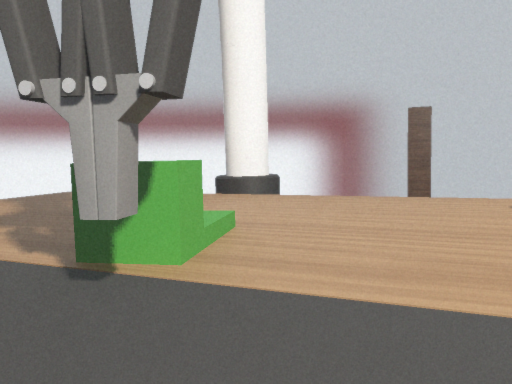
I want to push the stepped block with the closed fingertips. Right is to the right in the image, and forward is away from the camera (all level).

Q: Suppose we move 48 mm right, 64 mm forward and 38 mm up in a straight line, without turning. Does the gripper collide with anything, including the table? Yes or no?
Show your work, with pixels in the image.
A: Path of the gripper's tip: (110, 216) to (252, 114)
Height above the table: 29 mm to 67 mm
Nothing is in the way.
Answer: No
